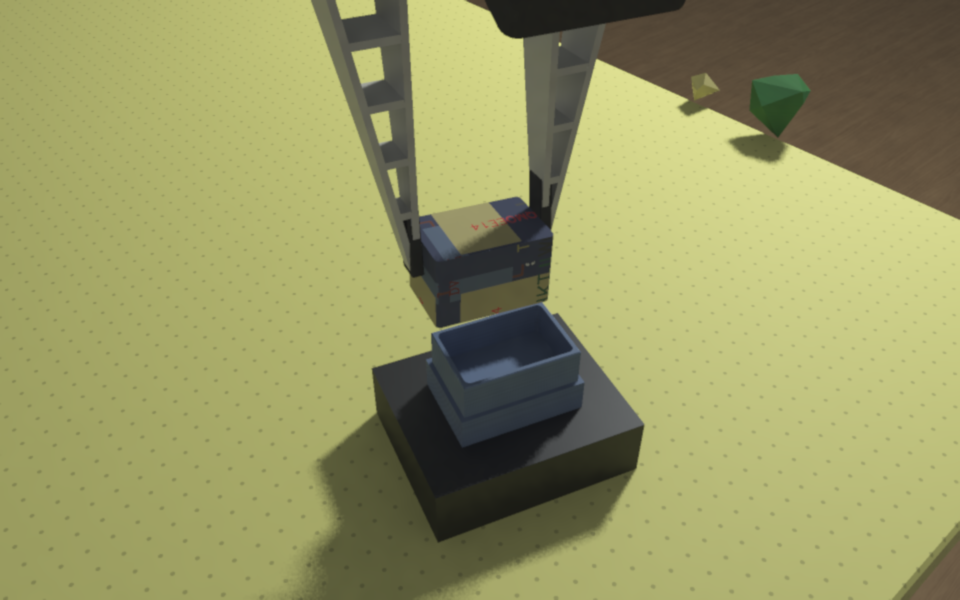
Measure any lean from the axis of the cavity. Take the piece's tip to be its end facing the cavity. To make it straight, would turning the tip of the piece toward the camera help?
No
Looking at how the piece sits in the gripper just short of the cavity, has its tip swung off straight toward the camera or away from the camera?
Its tip has swung 3.0° toward the camera.
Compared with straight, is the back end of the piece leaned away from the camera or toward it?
Away from the camera
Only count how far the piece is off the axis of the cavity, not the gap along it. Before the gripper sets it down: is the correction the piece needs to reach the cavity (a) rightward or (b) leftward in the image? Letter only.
a
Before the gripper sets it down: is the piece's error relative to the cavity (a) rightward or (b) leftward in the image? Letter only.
b
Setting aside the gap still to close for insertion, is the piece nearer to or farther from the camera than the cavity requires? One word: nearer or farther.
farther
